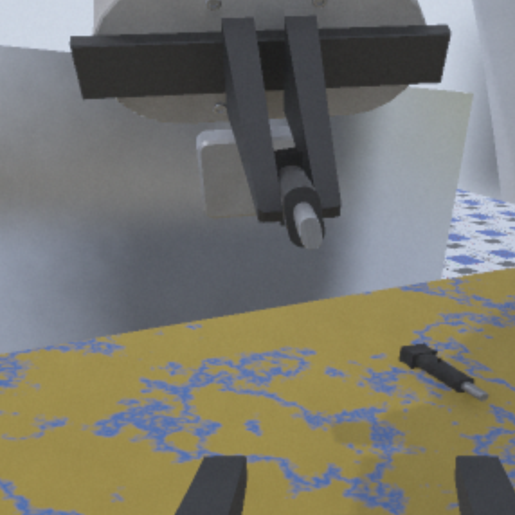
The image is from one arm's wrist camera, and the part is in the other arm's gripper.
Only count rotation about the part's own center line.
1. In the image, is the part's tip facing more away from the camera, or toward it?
toward
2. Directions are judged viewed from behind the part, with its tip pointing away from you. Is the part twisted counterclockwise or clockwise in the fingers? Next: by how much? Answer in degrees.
clockwise, 6 degrees
